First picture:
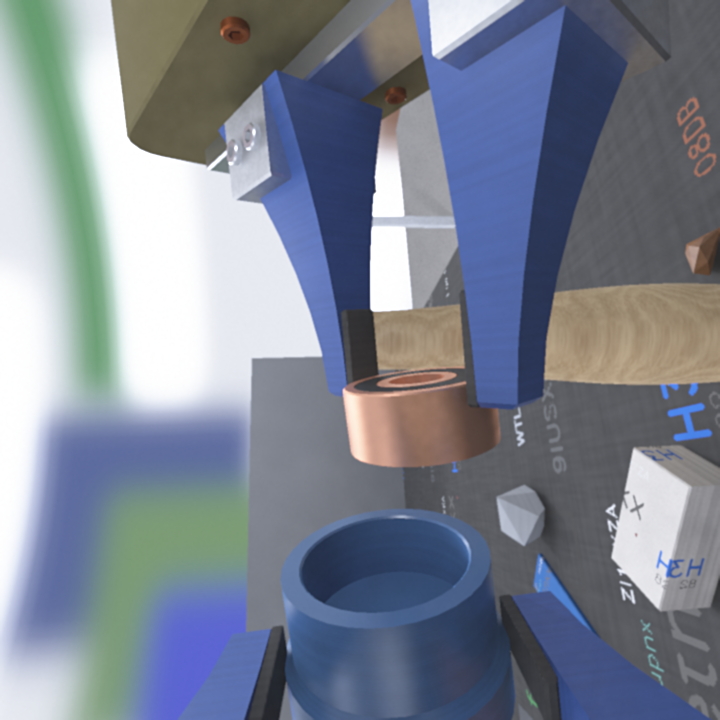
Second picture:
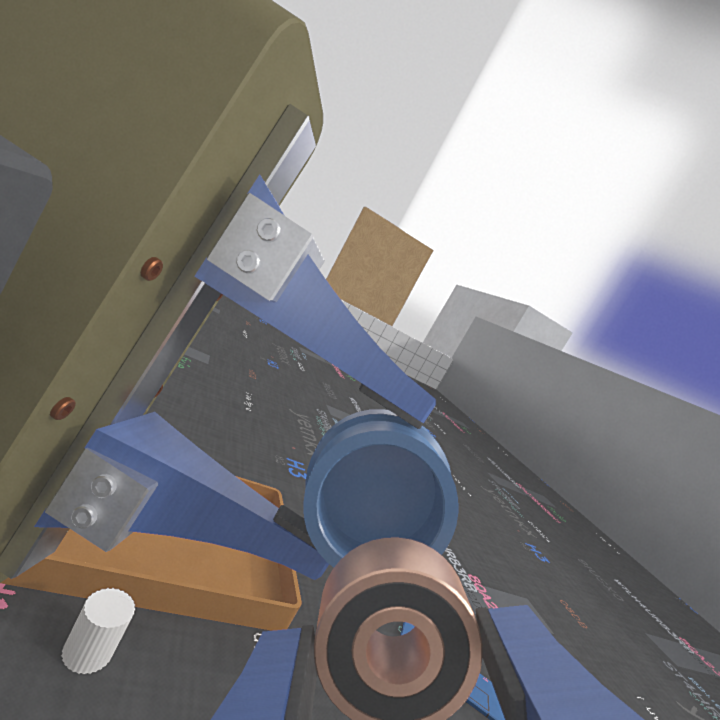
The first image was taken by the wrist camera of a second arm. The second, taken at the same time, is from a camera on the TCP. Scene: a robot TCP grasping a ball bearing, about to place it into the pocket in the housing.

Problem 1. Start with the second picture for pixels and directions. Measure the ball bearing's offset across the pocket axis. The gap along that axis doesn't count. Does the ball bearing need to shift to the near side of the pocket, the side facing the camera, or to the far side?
near

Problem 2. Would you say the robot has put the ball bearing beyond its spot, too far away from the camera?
Yes

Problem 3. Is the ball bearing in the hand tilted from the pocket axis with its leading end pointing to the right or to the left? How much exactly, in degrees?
0 degrees

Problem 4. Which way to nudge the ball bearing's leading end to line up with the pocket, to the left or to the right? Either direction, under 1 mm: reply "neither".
neither

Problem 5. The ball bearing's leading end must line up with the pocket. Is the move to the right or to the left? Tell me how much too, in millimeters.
left, 0.4 mm
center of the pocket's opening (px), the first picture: (383, 555)
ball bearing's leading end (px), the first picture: (423, 440)
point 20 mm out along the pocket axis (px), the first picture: (368, 437)
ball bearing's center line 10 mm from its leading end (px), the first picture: (417, 386)
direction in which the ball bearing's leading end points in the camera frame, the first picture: [0.13, 0.99, 0.09]
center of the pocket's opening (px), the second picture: (380, 507)
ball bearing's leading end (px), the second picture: (393, 609)
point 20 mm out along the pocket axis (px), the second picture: (385, 549)
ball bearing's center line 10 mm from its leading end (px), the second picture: (397, 646)
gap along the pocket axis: 15.7 mm
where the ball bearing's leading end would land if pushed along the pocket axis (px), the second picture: (388, 566)
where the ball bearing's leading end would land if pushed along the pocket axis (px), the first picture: (433, 522)
